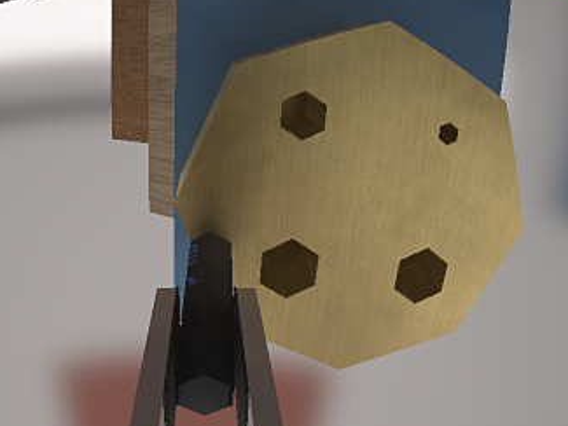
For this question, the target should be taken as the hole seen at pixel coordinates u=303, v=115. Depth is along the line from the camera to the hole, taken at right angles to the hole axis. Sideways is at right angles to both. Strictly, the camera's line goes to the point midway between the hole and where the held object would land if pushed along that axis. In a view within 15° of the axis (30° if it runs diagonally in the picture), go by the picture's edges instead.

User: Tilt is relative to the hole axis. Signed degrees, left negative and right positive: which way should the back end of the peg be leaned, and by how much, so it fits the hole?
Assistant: +4°
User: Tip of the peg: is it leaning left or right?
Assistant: Right.
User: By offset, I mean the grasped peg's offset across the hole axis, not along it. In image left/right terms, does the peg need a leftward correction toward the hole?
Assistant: No
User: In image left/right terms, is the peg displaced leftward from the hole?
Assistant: Yes
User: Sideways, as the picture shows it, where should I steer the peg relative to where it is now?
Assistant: Further right
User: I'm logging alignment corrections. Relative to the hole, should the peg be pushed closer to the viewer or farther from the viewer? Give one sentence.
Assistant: It should be pushed closer to the viewer.
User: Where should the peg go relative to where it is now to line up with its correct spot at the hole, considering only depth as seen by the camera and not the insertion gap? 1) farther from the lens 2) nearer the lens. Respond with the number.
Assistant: 2
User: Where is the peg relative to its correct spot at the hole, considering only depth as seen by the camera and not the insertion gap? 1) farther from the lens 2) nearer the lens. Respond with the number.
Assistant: 1
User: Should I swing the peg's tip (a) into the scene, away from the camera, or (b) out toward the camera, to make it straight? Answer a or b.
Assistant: a
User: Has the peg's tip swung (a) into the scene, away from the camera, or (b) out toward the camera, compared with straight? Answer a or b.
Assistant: b
